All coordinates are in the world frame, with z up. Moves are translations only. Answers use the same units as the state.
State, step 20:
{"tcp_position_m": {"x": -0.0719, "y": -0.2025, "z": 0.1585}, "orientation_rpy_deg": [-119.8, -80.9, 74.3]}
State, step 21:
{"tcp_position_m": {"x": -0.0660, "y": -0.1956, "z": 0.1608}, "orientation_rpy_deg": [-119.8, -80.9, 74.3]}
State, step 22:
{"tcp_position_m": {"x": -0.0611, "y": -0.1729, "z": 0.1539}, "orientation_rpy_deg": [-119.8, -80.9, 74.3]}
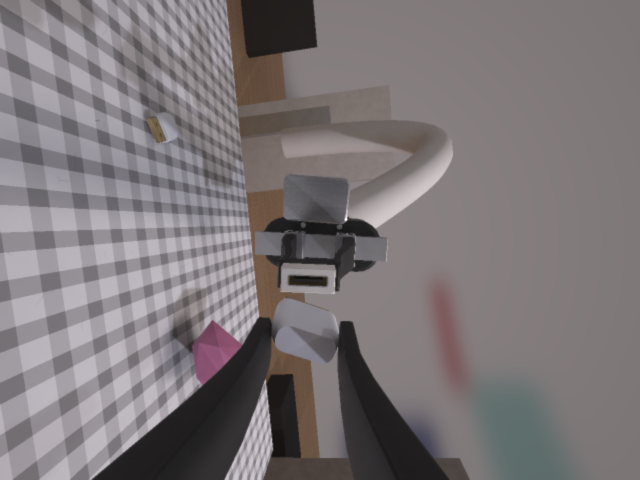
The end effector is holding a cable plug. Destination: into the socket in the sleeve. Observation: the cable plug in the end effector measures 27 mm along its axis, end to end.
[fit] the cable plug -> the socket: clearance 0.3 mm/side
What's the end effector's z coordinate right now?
0.1539
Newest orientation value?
[-119.8, -80.9, 74.3]
